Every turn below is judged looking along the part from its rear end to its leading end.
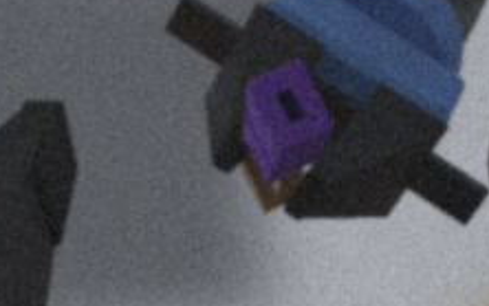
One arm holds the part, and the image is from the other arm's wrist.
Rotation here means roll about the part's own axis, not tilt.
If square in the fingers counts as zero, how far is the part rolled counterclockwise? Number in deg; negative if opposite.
30
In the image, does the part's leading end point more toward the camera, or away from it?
Toward
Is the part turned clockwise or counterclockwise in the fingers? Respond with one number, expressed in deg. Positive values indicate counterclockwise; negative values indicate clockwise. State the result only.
30
